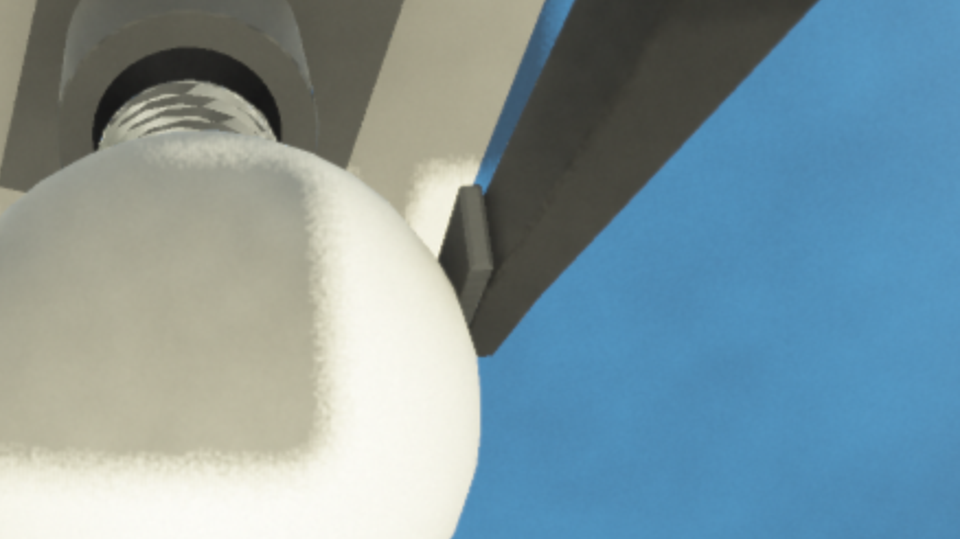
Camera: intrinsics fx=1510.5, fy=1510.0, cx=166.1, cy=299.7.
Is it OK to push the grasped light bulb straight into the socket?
Yes. It's lined up and straight, so slide it straight in.
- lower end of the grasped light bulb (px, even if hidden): (186, 161)
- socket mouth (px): (187, 136)
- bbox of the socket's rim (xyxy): [92, 47, 281, 220]
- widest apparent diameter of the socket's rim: 190 px
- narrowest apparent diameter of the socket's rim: 172 px
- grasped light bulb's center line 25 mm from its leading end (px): (191, 247)
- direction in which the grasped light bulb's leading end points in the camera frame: [-0.01, -0.52, 0.86]
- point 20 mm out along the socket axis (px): (190, 200)
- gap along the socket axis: 7.3 mm
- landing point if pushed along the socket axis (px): (185, 139)
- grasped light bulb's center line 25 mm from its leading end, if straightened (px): (190, 247)
